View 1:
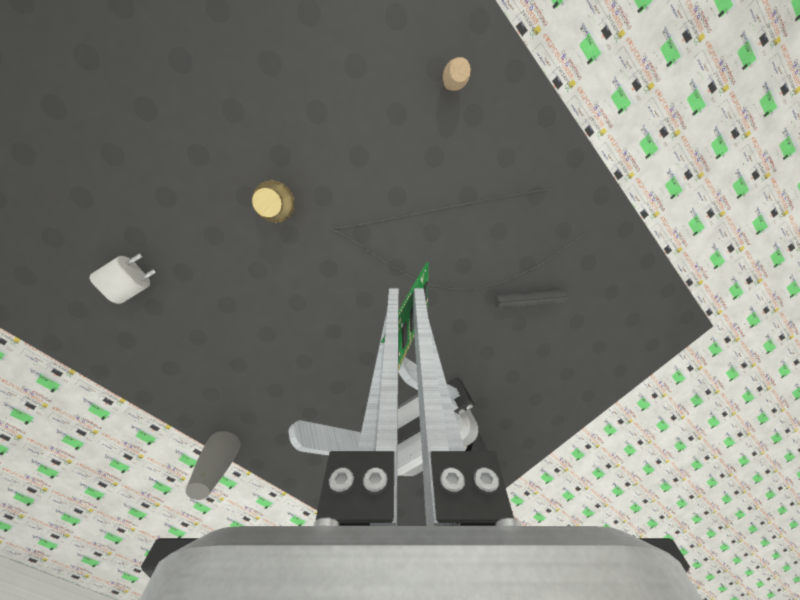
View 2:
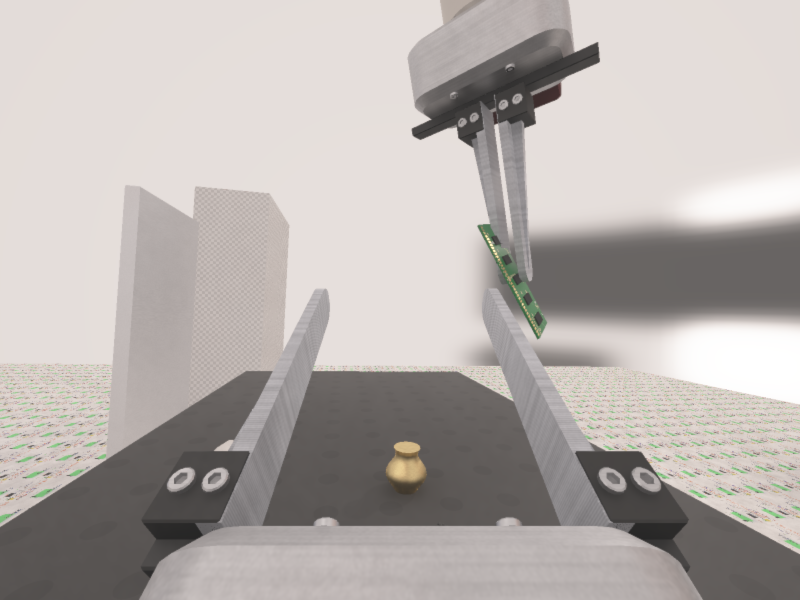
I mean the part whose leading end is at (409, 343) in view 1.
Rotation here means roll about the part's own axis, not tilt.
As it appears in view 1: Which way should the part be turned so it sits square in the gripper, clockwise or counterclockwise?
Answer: counterclockwise

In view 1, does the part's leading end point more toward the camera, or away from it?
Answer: away

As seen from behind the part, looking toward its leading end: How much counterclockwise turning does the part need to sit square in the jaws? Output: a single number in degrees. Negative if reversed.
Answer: +18.9

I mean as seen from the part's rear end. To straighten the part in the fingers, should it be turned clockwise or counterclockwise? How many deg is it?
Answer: counterclockwise, 18.9°
